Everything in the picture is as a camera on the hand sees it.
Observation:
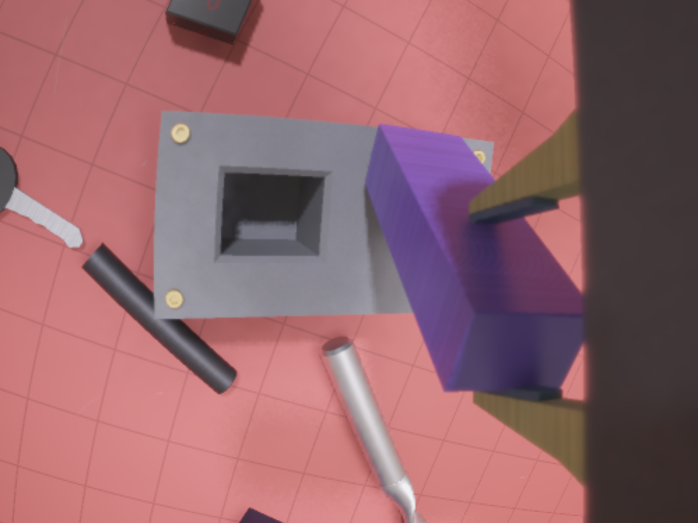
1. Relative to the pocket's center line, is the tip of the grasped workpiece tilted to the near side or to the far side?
far side
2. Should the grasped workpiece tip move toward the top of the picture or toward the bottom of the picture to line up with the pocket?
down
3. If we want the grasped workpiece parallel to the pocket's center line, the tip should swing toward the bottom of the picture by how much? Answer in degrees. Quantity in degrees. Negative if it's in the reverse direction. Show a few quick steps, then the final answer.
Tip at (412, 158)
50 mm back along its center line: (469, 259)
If it were straight, that would be at (511, 161)
The difference has a component of 104.4 px toward the bottom of the picture
At about 5.13 px/mm, that's 104.4 / 5.13 = 20.4 mm
Its back end leans asin(20.4 / 50) = 24° that way, so its tip points toward the top of the picture
Final answer: 24
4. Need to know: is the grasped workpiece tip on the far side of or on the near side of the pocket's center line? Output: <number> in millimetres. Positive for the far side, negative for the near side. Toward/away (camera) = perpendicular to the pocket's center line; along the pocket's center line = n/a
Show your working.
Tip at (412, 158), pocket at (273, 215)
Gap along the axis ≈ 8.7 mm
Pushed straight in, it lands at (400, 157)
Its miss has a component of 114.2 px to the far side
Scale that way ≈ 3.51 px/mm
Offset = 114.2 / 3.51 = 32.5 mm
Final answer: 32.5
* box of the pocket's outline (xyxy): [220, 172, 326, 257]
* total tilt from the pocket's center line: 24°
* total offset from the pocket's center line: 39.0 mm
